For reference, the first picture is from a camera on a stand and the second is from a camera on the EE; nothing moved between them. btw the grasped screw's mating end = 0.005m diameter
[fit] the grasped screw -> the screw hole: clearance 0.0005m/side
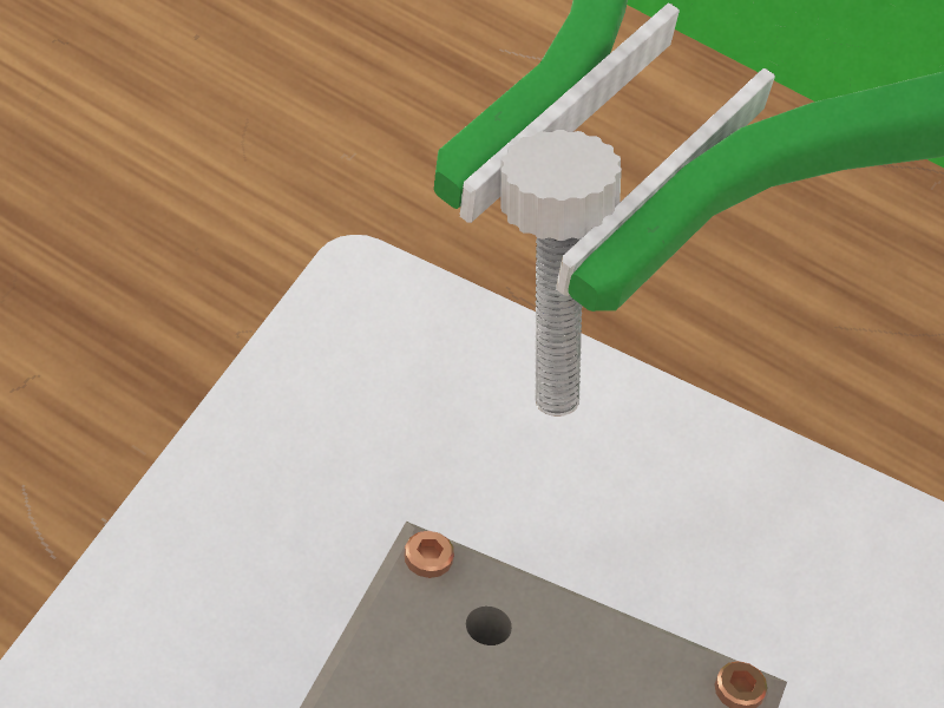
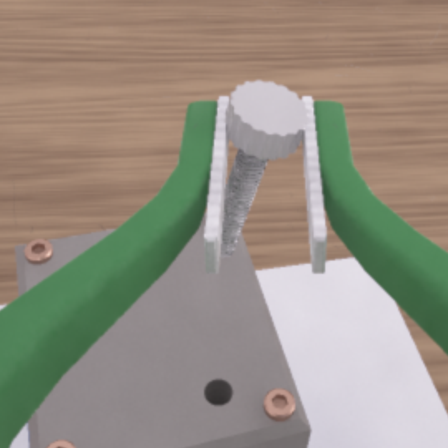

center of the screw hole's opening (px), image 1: (488, 625)
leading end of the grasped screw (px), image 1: (557, 402)
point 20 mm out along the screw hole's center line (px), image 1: (511, 534)
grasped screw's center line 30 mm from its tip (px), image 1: (560, 182)
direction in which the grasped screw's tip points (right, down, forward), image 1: [0.02, 0.75, 0.66]
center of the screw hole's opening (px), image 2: (218, 392)
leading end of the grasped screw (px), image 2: (219, 247)
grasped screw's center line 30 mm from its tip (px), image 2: (266, 118)
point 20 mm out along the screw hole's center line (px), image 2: (222, 336)
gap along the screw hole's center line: 46.3 mm
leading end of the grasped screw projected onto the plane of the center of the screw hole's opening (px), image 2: (210, 392)
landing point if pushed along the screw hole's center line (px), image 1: (498, 633)
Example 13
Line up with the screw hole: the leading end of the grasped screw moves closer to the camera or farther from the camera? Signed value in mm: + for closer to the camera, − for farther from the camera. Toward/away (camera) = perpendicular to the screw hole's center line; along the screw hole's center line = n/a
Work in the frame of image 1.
-0.7
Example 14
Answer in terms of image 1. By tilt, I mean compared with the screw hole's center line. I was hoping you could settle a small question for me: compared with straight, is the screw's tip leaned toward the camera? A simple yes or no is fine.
Yes
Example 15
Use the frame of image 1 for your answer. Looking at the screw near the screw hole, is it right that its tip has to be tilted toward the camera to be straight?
No
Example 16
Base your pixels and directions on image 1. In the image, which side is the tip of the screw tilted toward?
Right
